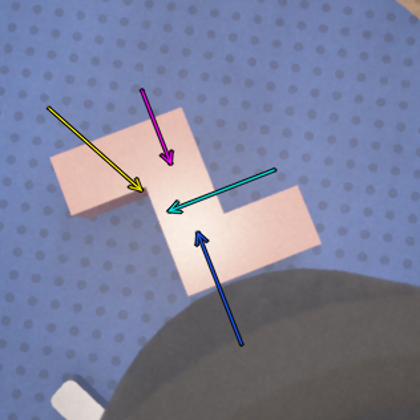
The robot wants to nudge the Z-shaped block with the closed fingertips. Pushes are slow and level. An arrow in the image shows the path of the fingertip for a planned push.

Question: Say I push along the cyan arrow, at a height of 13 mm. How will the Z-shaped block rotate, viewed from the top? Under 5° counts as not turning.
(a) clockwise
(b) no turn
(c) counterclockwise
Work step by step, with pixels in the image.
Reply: The push goes from (274, 169) to (169, 210).
In the image, it goes mostly left.
The center of mass is at (185, 203).
The push's line passes through the center of mass.
Pushing left, through the center of mass, slides it with almost no turn.
Answer: b
